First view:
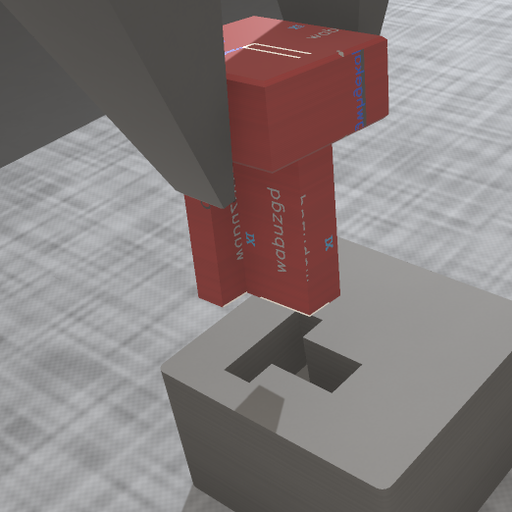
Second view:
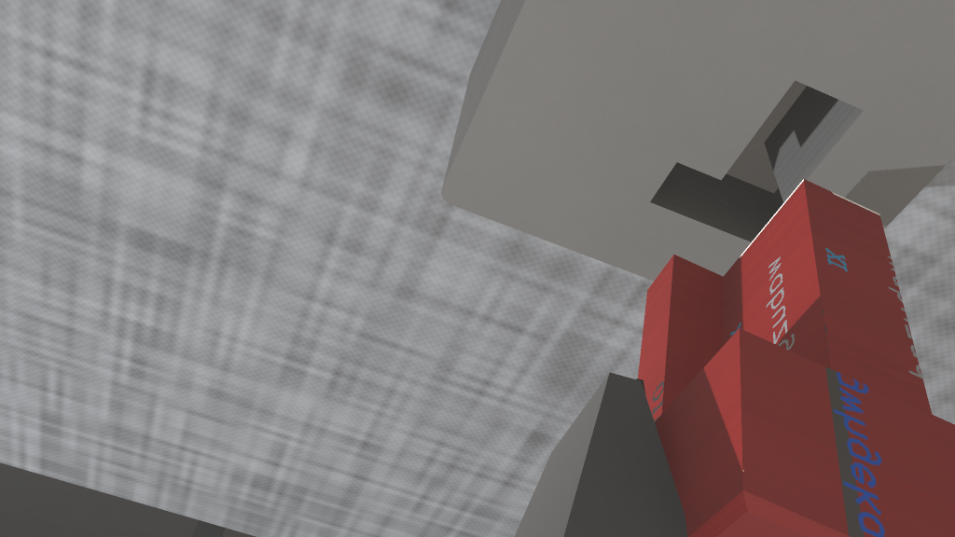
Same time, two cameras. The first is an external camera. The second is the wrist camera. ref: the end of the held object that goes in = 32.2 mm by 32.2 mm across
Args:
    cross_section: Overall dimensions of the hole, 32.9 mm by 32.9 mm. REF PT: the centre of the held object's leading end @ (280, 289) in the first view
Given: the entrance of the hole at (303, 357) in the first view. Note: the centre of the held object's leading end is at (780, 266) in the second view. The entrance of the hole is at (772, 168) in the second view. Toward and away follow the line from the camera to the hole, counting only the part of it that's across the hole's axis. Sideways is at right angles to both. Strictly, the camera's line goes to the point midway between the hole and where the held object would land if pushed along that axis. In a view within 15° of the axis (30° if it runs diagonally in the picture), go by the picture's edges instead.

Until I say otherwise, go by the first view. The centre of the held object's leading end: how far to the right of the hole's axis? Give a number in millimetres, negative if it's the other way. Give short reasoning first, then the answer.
Tip at (280, 289), hole at (303, 357)
Gap along the axis ≈ 23.2 mm
Pushed straight in, it lands at (291, 351)
Its miss has a component of 10.9 px left
Scale that way ≈ 3.43 px/mm
Offset = 10.9 / 3.43 = 3.2 mm
=> -3.2
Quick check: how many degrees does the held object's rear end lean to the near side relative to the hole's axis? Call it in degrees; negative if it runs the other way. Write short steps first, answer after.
Tip at (280, 289)
50 mm back along its center line: (265, 119)
If it were straight, that would be at (253, 129)
The difference has a component of 9.7 px to the far side
At about 1.76 px/mm, that's 9.7 / 1.76 = 5.5 mm
Its rear end leans asin(5.5 / 50) = 6° that way, so its tip points to the near side
=> -6
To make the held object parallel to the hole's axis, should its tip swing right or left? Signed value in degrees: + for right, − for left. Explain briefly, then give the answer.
Tip at (280, 289)
50 mm back along its center line: (265, 119)
If it were straight, that would be at (253, 129)
The difference has a component of 13.4 px right
At about 4.01 px/mm, that's 13.4 / 4.01 = 3.3 mm
Its rear end leans asin(3.3 / 50) = 4° that way, so its tip points left
=> 4
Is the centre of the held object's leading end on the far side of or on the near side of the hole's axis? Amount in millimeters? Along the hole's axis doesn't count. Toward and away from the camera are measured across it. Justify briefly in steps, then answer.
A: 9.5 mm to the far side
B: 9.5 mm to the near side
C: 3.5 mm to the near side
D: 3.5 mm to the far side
The first view: tip at (280, 289), hole at (303, 357)
The second view: tip at (780, 266), hole at (772, 168)
Let g be the gap along the axis, d the offset away from the first view's camera, and s the offset to the right in the first view
s ≈ -3.2 mm
In the first view it looks 19.9 mm out along the axis: 0.76 g + 0.65 d + 0.01 s = 19.9
In the second view it looks -3.6 mm across the axis (right is positive): -1.0 d + 0.02 s = -3.6
Solving: g = 23.2 mm, d = 3.5 mm
=> D
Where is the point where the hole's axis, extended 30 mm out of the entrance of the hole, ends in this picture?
(290, 275)
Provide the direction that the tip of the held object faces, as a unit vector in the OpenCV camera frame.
[0.03, 0.88, 0.47]
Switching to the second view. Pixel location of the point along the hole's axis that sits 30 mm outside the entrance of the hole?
(806, 273)
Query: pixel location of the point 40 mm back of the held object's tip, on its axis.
(797, 459)
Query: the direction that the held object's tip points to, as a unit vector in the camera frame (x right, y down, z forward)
[0.23, -0.62, 0.75]
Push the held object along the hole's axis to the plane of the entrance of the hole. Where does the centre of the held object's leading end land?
(757, 187)
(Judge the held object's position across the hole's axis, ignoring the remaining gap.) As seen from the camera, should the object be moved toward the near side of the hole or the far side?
near
